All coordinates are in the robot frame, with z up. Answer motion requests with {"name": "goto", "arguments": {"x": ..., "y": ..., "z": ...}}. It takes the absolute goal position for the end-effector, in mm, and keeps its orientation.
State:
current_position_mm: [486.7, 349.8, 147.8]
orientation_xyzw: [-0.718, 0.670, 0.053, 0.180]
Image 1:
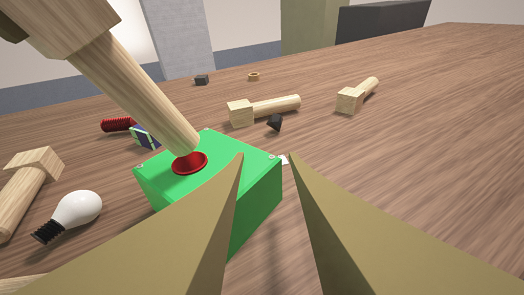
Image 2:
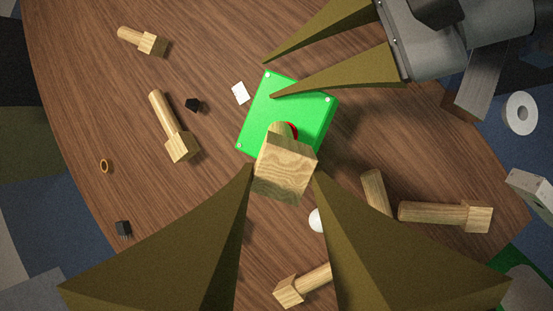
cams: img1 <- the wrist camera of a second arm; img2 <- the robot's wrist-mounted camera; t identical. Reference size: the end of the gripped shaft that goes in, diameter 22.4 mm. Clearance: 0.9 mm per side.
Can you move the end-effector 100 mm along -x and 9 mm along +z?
{"name": "goto", "arguments": {"x": 386.7, "y": 349.8, "z": 156.8}}
